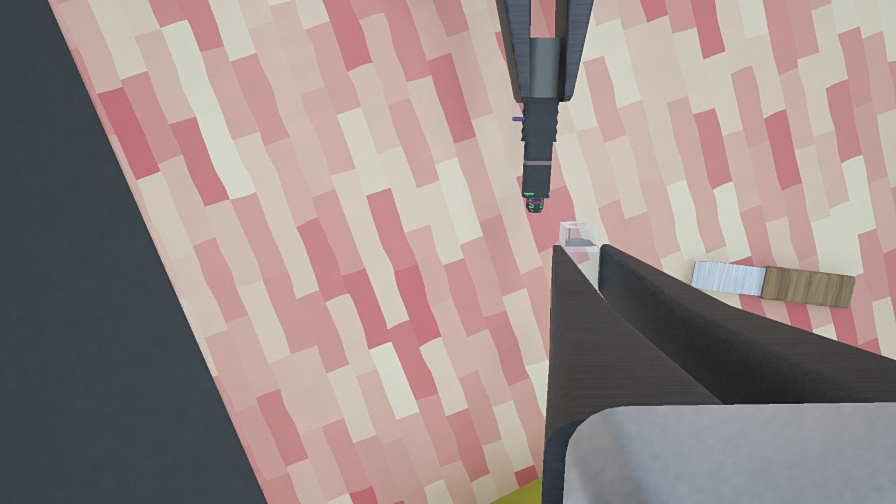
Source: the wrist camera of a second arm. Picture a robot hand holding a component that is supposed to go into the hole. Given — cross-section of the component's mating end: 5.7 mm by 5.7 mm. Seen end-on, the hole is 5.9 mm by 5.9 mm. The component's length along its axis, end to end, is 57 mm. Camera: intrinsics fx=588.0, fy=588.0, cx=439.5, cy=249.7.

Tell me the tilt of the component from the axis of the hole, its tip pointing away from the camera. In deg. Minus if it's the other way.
1
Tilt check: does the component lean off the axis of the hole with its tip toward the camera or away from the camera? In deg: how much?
1° away
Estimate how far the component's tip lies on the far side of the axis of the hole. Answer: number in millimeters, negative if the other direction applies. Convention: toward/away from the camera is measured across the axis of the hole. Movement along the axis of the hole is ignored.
6.7
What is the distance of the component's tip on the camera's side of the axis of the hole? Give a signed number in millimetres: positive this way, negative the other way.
-6.7
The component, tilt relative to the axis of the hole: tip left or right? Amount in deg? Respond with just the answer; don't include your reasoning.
2° left
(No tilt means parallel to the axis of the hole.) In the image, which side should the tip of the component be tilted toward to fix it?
Right
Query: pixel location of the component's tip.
x=534, y=211
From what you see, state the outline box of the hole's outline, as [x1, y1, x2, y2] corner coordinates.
[569, 222, 587, 226]
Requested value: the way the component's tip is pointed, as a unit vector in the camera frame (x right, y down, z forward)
[-0.02, 0.96, 0.26]
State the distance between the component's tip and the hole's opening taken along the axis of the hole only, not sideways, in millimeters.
2.8
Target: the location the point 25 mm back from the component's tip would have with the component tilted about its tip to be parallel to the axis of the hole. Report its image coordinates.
x=536, y=139
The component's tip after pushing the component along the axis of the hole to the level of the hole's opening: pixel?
x=534, y=219
